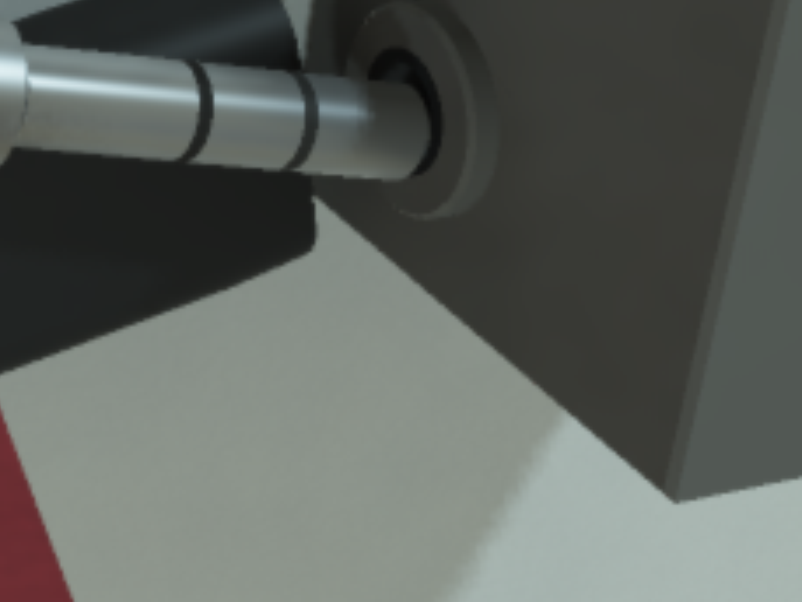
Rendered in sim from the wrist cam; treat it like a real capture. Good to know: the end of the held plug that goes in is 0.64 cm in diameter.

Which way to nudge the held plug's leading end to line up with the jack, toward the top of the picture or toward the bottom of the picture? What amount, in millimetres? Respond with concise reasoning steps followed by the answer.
Tip at (409, 132), jack at (403, 111)
Gap along the axis ≈ 1.6 mm
Pushed straight in, it lands at (430, 129)
Its miss has a component of 22.0 px toward the bottom of the picture
Scale that way ≈ 15.24 px/mm
Offset = 22.0 / 15.24 = 1.4 mm
=> Up, 1.4 mm
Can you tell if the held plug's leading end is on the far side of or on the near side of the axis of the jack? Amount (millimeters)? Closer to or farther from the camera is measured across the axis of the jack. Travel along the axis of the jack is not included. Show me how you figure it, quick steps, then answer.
Tip at (409, 132), jack at (403, 111)
Gap along the axis ≈ 1.6 mm
Pushed straight in, it lands at (430, 129)
Its miss has a component of 23.7 px to the near side
Scale that way ≈ 8.79 px/mm
Offset = 23.7 / 8.79 = 2.7 mm
=> Near side, 2.7 mm
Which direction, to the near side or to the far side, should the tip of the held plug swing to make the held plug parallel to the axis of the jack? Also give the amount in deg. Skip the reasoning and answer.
Near side, 3 deg
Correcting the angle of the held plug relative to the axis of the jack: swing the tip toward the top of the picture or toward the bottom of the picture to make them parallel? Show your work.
Tip at (409, 132)
20 mm back along its center line: (136, 106)
If it were straight, that would be at (132, 172)
The difference has a component of 64.1 px toward the top of the picture
At about 16.09 px/mm, that's 64.1 / 16.09 = 4.0 mm
Its tail end leans asin(4.0 / 20) = 12° that way, so its tip points toward the bottom of the picture
=> Up
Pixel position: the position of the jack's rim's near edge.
(432, 107)
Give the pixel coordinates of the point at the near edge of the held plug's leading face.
(430, 130)
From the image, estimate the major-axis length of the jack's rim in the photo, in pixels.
100 px
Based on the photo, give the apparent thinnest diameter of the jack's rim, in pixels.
57 px
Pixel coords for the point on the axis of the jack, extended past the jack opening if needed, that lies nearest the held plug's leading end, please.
(382, 114)
